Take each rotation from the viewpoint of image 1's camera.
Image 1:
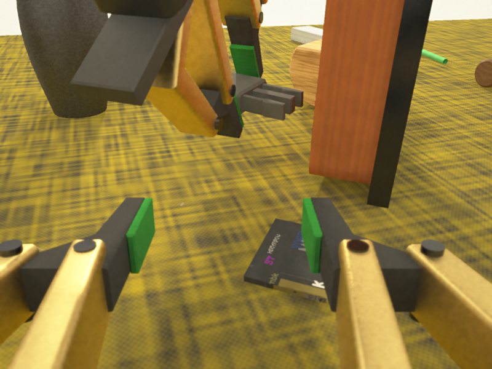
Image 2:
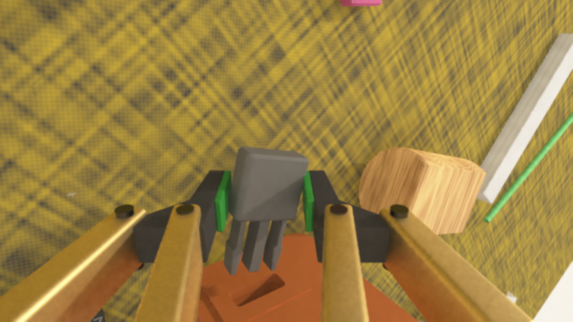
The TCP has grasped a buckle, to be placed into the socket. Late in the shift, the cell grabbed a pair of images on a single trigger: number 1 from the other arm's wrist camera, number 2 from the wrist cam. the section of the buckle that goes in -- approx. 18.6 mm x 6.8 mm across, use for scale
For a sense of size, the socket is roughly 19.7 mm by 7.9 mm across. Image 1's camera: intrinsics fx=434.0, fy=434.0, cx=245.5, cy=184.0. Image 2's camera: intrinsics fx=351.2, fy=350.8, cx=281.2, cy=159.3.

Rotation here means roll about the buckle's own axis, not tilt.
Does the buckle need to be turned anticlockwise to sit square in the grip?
Yes
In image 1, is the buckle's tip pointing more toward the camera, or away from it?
Toward
